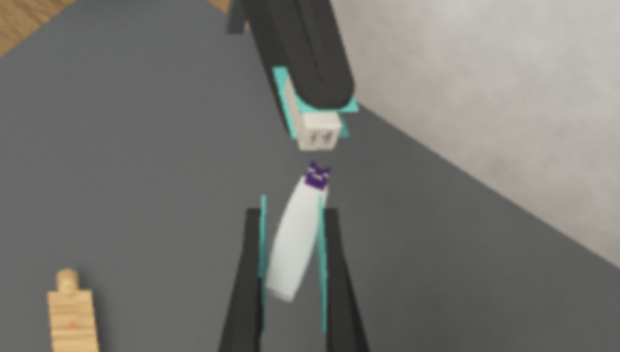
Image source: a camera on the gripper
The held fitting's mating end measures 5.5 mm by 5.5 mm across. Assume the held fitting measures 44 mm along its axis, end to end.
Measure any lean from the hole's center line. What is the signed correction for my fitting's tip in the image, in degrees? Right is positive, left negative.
-22.1°

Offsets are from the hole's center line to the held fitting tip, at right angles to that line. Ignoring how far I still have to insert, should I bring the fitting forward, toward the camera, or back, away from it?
I should bring it back.

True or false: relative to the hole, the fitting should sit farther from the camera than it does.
True

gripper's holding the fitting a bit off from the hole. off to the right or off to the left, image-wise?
to the left

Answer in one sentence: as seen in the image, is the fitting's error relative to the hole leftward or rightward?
Its error is leftward.

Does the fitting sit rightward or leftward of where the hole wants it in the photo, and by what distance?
Leftward, 3.3 mm

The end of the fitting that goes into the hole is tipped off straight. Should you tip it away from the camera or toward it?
toward
